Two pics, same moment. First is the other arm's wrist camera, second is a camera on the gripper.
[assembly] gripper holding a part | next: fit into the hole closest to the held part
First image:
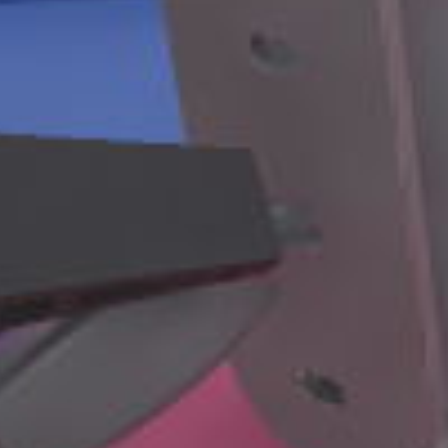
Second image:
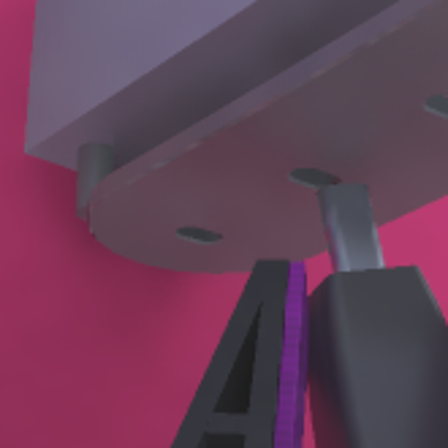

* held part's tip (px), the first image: [292, 217]
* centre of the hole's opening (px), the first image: [297, 229]
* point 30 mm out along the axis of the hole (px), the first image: [112, 348]
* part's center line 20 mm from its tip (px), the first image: [187, 295]
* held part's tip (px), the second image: [341, 188]
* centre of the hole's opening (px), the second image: [314, 178]
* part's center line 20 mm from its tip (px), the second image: [376, 346]
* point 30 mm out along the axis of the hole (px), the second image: [331, 417]
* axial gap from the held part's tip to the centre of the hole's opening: 2.0 mm
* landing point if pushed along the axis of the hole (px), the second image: [340, 173]
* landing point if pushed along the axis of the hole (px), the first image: [304, 210]

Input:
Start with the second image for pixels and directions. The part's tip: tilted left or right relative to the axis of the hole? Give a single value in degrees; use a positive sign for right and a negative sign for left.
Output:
-7

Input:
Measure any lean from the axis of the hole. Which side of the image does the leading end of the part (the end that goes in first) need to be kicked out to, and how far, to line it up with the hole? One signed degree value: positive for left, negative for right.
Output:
-7°

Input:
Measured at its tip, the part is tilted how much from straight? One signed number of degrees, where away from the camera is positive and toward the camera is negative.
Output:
-4°

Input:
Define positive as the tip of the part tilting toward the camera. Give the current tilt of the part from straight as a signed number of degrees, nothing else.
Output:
4

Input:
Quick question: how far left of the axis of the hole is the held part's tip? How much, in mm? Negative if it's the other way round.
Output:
-3.2

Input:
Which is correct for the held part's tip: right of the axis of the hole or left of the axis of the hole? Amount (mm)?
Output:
right, 3.2 mm

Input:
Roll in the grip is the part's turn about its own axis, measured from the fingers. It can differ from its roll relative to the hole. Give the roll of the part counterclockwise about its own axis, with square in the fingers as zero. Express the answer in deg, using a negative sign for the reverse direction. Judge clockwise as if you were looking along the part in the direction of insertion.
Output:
-20

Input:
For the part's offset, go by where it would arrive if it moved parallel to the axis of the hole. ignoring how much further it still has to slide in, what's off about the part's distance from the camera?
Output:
it's too close

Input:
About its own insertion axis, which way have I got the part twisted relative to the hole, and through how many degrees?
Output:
Counterclockwise, through 26 degrees.
